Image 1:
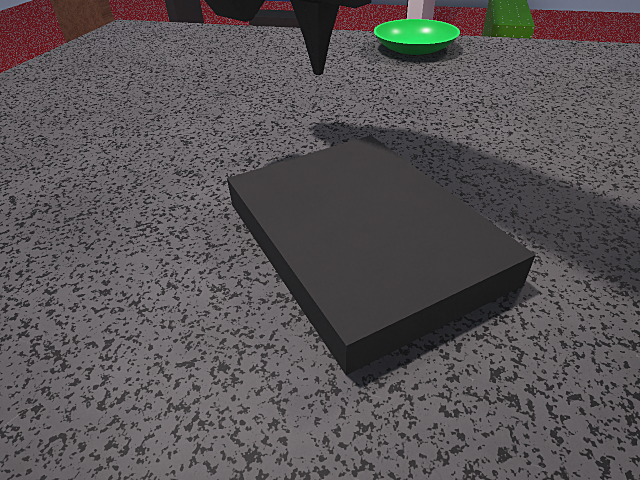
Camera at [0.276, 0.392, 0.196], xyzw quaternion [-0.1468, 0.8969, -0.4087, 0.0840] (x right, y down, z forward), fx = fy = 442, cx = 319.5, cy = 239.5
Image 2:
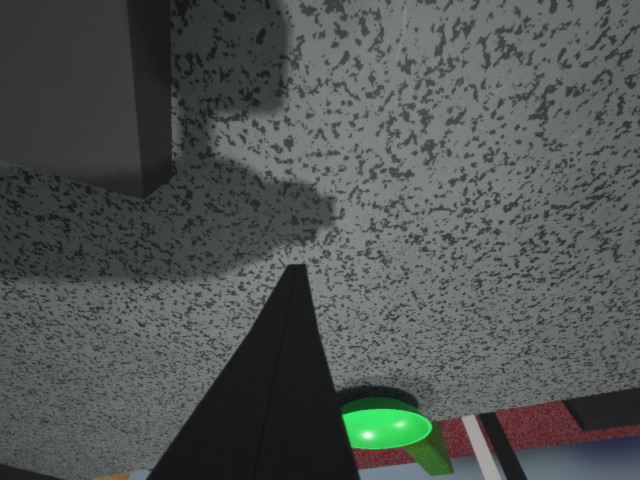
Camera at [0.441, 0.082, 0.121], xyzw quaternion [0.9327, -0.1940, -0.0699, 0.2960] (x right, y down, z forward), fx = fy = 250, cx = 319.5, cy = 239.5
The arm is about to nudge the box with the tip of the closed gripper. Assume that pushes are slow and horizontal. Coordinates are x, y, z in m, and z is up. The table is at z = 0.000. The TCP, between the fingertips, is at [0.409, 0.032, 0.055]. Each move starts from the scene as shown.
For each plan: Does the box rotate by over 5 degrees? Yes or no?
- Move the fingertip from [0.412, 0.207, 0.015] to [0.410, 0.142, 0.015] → Yes
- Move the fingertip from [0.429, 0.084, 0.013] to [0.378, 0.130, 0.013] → No
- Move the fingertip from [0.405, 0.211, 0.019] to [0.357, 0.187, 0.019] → No
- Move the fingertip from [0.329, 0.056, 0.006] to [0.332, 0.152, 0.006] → Yes
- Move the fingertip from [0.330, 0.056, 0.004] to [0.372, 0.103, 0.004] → Yes
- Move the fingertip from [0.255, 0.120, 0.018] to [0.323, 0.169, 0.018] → No
